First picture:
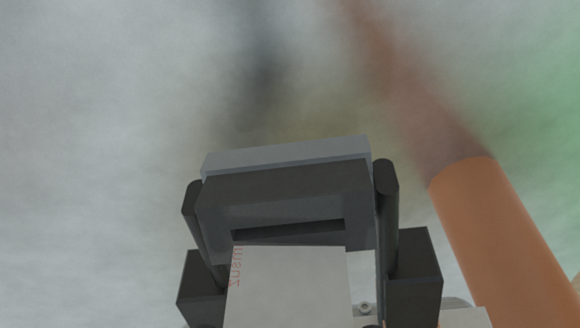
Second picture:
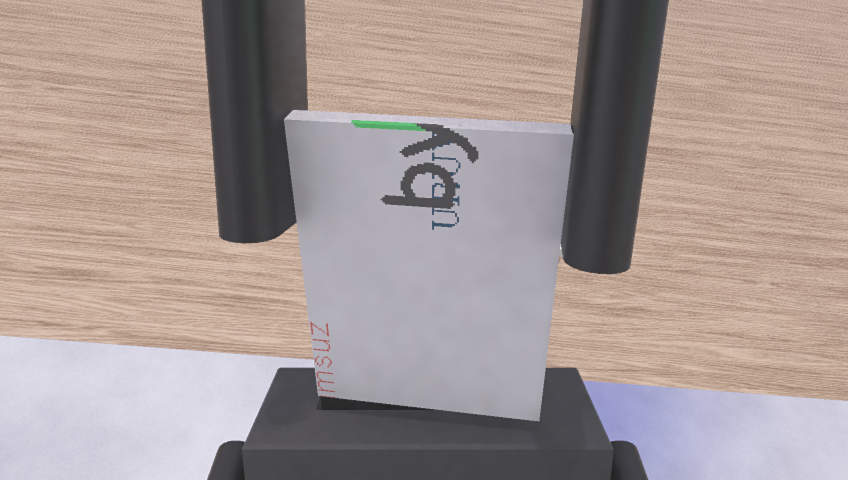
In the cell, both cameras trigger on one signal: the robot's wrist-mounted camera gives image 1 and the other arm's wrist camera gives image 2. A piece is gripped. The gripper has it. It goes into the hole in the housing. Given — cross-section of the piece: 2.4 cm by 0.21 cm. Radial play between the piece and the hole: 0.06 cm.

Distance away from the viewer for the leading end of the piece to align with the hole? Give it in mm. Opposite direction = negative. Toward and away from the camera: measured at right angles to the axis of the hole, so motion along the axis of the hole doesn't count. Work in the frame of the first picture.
-3.4
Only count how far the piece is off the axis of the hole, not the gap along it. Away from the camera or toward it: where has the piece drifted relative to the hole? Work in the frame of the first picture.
Away from it
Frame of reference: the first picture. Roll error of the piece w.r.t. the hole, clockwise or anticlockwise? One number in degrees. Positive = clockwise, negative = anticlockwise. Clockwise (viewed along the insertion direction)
9
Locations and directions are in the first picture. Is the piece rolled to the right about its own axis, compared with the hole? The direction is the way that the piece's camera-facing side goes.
Yes
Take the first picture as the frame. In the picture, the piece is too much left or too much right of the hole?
Too much right
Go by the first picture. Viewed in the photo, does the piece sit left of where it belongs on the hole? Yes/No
No
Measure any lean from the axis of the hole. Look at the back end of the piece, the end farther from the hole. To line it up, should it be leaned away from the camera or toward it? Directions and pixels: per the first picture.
Toward it
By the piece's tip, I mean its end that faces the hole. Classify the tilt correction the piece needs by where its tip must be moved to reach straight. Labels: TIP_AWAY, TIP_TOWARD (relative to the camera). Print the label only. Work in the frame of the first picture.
TIP_AWAY
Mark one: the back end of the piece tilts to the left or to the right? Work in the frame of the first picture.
right
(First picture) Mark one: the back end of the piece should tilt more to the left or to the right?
left
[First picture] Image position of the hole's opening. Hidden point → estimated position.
(287, 229)
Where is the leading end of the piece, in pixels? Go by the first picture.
(289, 248)
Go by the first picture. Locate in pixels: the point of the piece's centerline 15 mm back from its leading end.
(288, 310)
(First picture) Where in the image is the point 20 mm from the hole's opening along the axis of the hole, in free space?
(282, 298)
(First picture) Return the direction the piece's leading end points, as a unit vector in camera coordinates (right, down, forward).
[0.00, -0.65, 0.76]
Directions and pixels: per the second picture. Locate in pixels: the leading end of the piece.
(427, 402)
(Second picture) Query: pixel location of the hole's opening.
(427, 401)
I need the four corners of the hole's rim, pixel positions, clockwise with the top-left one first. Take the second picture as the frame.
(320, 394), (534, 394), (539, 409), (316, 409)
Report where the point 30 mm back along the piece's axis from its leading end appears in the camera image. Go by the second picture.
(426, 142)
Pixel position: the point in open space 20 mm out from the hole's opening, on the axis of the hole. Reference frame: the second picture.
(427, 236)
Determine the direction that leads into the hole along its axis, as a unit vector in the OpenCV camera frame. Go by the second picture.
[0.00, 0.95, 0.31]
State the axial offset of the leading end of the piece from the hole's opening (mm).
2.1 mm
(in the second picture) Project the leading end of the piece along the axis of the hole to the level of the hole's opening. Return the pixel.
(427, 419)
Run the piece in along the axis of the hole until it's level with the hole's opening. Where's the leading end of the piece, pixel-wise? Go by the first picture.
(289, 242)
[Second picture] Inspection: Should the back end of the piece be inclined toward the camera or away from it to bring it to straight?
The back end should be inclined 12° away from the camera.
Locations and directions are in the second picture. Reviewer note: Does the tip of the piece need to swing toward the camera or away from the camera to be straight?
The tip needs to swing 12° toward the camera.
